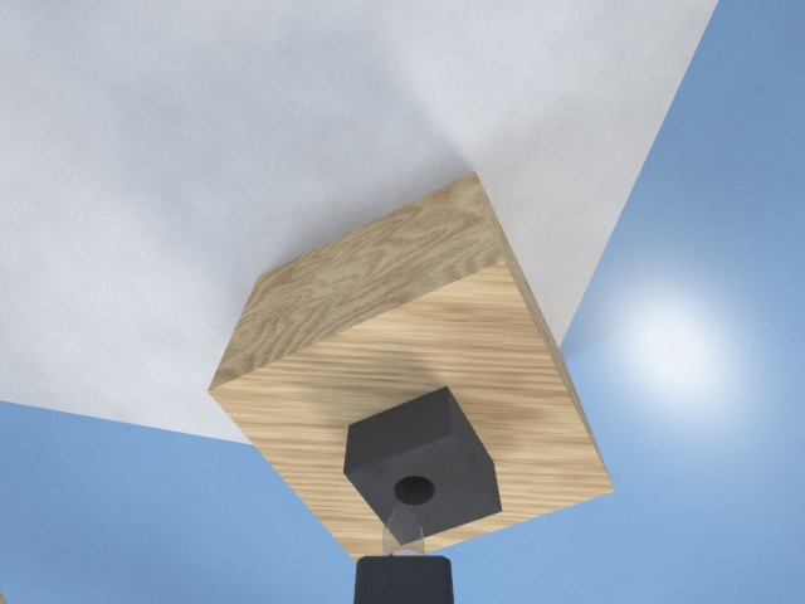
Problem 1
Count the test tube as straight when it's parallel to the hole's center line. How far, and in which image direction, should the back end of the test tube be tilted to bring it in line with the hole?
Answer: 3° to the left
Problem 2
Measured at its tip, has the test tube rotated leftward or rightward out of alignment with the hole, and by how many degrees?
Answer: Leftward, 3°
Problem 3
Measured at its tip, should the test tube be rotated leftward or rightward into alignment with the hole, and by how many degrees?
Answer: Rightward, 3°
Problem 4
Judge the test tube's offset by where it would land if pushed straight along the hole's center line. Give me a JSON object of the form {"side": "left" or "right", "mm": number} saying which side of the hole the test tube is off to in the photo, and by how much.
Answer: {"side": "left", "mm": 3.4}
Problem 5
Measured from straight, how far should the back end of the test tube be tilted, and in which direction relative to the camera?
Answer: 9°, away from the camera
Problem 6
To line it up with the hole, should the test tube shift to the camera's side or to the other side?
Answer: the other side
